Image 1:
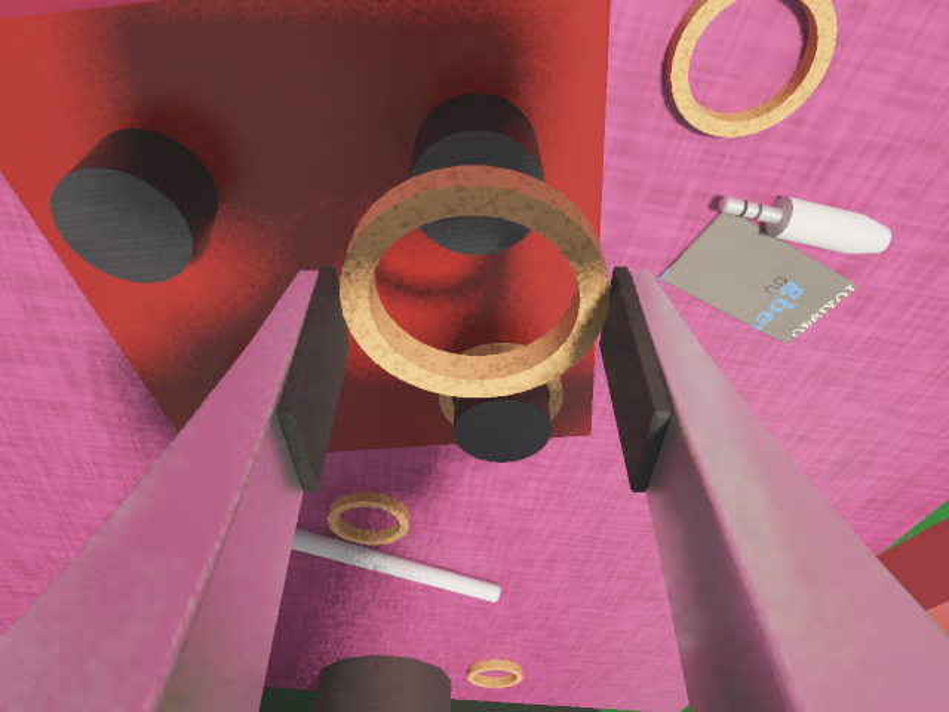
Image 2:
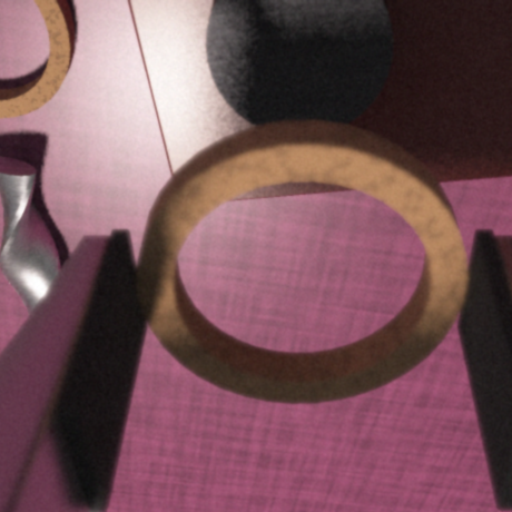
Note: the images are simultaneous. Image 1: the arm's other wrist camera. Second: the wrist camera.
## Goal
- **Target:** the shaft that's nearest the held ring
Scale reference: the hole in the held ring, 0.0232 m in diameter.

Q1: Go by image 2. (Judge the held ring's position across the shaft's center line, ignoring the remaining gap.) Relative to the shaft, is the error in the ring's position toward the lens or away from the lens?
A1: Away from the lens
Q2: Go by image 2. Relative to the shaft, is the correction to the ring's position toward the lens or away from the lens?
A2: Toward the lens
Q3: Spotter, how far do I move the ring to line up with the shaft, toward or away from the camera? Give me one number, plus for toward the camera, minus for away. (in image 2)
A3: +7 mm
